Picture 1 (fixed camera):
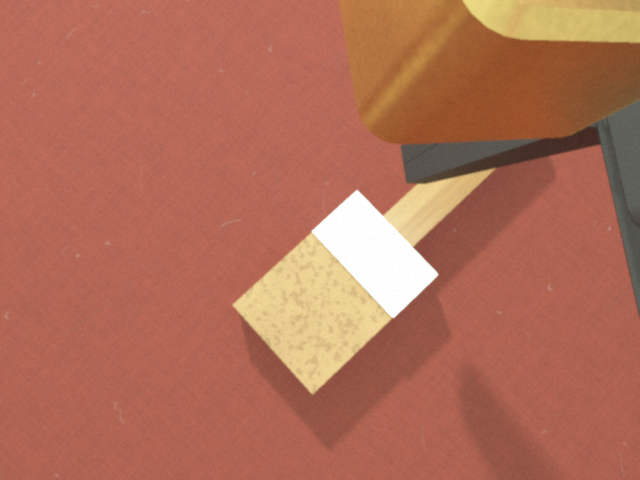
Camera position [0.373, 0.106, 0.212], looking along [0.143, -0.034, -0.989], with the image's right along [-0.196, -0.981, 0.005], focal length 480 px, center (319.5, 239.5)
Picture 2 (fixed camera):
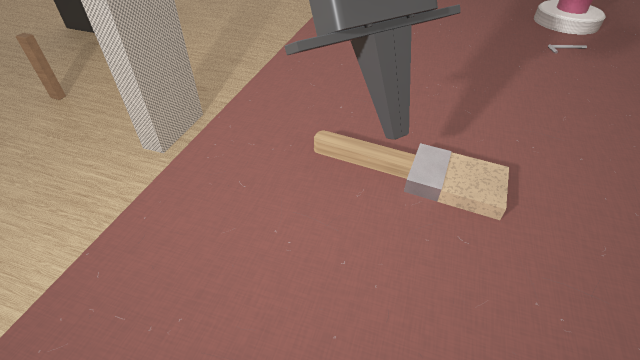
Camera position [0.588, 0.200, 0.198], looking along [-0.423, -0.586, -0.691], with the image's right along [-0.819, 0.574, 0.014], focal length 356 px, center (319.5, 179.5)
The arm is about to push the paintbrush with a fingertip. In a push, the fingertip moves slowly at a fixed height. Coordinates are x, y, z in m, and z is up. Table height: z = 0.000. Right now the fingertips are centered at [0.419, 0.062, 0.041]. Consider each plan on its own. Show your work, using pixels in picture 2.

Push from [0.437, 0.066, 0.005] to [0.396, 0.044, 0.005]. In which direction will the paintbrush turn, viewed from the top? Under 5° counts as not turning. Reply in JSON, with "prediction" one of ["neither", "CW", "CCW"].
Center of mass: [421, 169]
Path: [376, 185] to [395, 152]
Looking along the push, its line passes 0.025 m left of the center of mass.
Pushing on the left turns it clockwise.
Answer: {"prediction": "CW"}

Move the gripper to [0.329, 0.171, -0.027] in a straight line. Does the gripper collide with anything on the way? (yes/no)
Path of the gripper's tip: [397, 137] to [562, 237]
Height above the table: 0.041 m to -0.027 m
After 0.064 m, a finger hits the paintbrush at [469, 176].
Answer: yes

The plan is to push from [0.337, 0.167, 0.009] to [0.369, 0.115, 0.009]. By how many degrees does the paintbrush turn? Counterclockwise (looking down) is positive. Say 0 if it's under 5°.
Center of mass: [421, 169]
Path: [574, 208] to [486, 183]
Looking along the push, its line passes 0.001 m right of the center of mass.
That leaves almost no lever to turn it.
Answer: 0

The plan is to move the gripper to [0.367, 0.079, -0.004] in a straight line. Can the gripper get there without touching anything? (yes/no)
Path of the gripper's tip: [397, 137] to [446, 169]
Height above the table: 0.041 m to -0.004 m
After 0.042 m, a finger hits the paintbrush at [420, 158].
Answer: no
